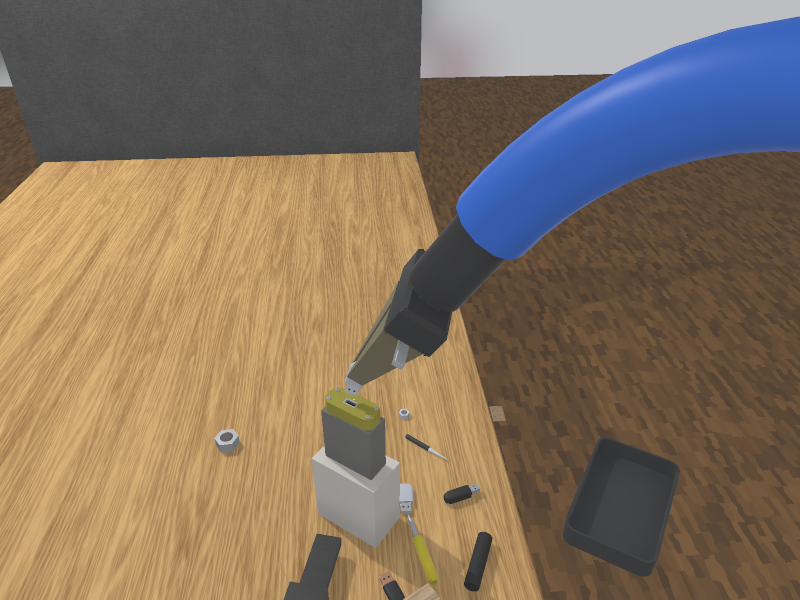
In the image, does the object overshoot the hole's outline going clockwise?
No.

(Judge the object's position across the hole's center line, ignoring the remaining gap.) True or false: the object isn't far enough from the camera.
False

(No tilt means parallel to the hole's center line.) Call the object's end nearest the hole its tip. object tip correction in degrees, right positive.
17

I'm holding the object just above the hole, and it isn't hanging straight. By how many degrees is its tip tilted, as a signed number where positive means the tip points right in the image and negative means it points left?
-17°

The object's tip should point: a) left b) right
b
